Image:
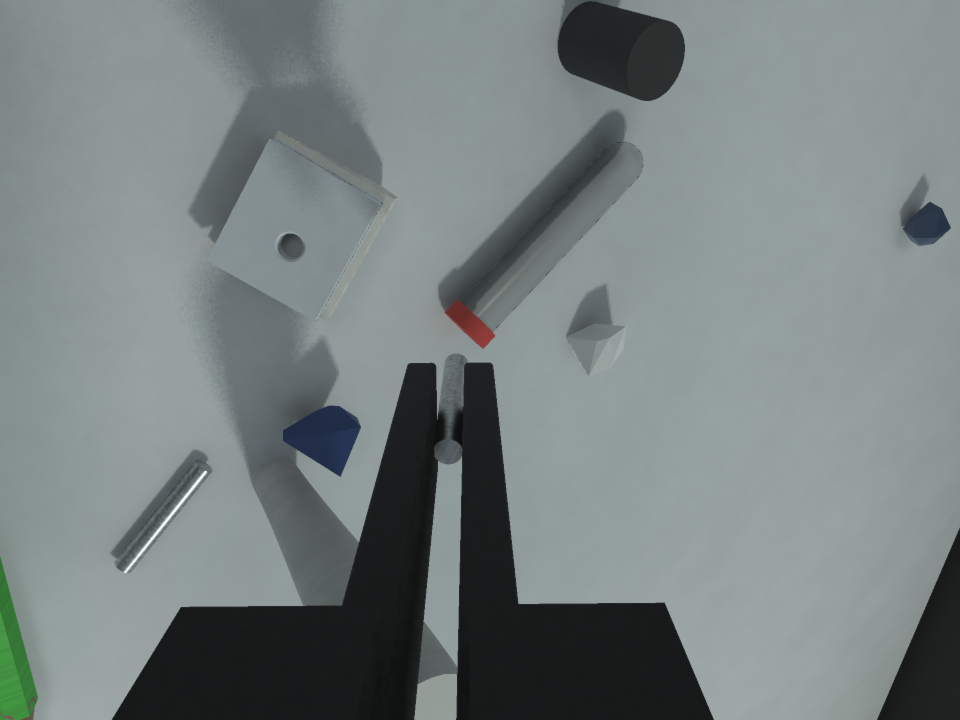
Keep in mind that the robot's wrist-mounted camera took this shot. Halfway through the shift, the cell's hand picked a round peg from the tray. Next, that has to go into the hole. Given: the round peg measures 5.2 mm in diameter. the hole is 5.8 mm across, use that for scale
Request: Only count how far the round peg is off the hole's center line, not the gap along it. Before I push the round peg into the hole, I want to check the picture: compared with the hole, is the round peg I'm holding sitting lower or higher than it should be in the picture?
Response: lower

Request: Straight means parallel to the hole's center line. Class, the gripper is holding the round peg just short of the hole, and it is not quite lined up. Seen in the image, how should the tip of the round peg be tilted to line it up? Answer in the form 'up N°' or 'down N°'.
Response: down 12°

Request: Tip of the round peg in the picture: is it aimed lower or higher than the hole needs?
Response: higher

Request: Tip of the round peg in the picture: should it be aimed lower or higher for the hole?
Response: lower

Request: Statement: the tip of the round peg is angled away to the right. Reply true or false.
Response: true

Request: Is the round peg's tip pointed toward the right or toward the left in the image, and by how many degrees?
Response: Toward the right, 2°

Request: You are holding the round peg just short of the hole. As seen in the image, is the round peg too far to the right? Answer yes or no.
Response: Yes

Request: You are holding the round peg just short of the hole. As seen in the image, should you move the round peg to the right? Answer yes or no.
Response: No

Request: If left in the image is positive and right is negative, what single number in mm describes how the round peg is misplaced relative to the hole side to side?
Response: -36.1 mm
